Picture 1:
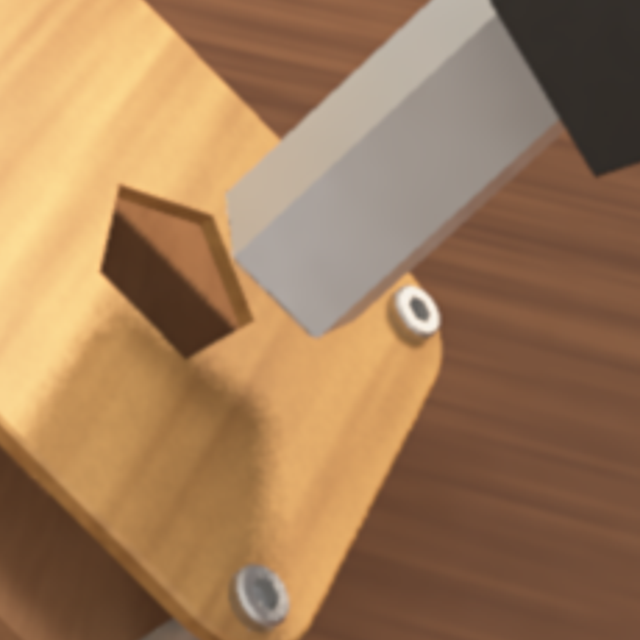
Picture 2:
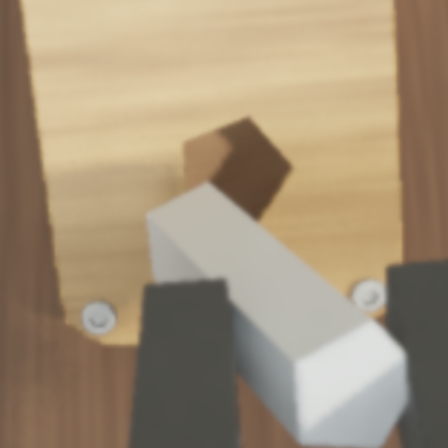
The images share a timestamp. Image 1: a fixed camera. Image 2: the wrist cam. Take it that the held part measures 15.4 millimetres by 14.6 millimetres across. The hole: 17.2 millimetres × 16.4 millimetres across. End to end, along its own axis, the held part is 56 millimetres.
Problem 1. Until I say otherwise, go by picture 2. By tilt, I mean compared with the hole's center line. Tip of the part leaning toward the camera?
No
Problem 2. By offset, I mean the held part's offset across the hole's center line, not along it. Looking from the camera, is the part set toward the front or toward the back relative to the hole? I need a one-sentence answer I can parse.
It is set toward the back.
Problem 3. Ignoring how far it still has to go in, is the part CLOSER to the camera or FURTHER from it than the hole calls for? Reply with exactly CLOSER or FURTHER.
FURTHER
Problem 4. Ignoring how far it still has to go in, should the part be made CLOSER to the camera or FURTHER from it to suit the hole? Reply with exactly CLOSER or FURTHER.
CLOSER
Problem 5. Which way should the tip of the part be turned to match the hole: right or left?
Right
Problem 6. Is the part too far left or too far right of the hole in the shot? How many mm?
Left, 6.2 mm
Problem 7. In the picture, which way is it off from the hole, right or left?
left
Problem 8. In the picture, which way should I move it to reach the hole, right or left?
right
